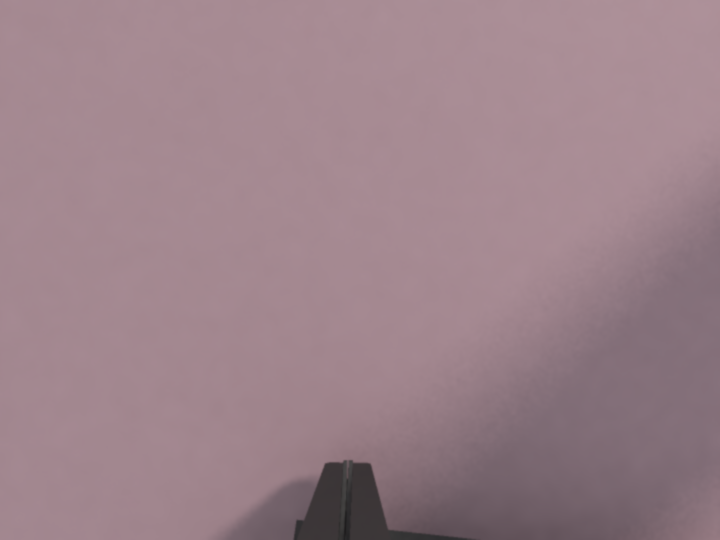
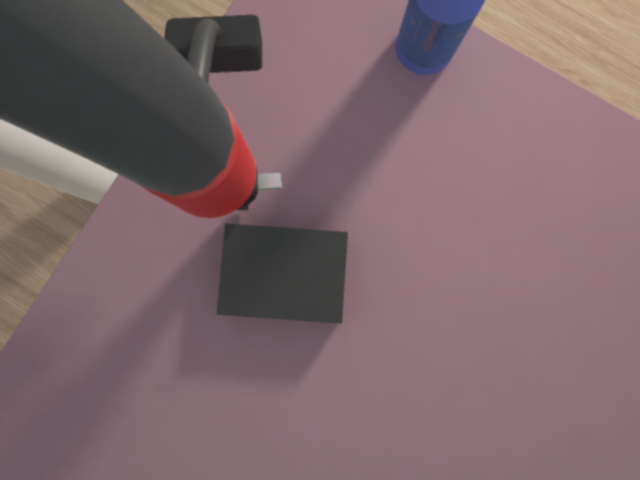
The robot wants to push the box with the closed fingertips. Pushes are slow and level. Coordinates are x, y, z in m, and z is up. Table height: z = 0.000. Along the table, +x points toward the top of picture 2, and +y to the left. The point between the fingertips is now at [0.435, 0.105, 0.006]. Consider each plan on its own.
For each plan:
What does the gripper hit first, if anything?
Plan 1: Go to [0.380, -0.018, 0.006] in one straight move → The box
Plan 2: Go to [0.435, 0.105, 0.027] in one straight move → Nothing
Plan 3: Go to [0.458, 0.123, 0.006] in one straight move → Nothing
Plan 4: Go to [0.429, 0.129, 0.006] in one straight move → Nothing
